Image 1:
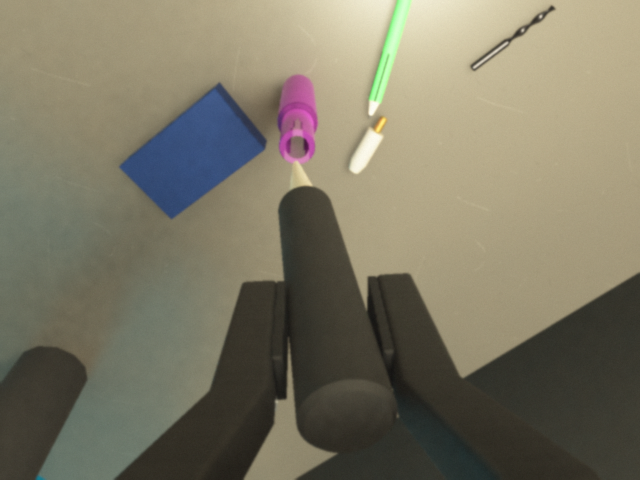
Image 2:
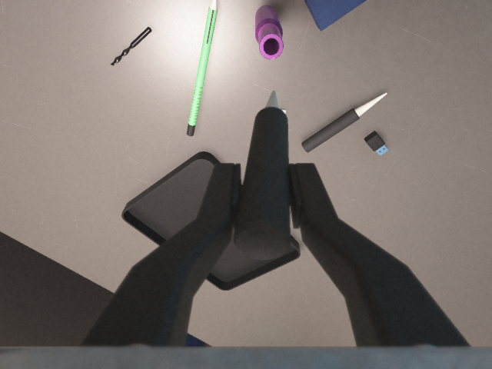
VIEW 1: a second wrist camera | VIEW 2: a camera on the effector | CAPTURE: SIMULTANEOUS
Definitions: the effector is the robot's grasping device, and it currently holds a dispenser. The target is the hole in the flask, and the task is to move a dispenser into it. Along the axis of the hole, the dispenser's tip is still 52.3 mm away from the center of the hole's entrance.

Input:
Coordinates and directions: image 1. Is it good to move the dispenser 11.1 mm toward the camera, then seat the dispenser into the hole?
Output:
No. That move goes the wrong way. Tilt the dispenser's rear end 4° left, pivoting on its tip. Shift the dispenser 11.1 mm away from the camera. Then guide it straight in.
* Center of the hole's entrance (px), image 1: [297, 147]
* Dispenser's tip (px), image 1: [295, 163]
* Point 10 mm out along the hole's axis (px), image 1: [296, 154]
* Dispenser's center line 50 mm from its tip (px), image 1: [310, 233]
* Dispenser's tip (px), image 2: [273, 92]
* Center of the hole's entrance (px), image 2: [271, 46]
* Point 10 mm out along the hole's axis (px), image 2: [272, 50]
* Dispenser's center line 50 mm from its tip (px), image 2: [270, 136]
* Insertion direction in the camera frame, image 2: [0.00, -0.60, 0.80]
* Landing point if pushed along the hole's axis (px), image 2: [269, 64]
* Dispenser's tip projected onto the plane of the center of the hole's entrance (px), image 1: [296, 122]
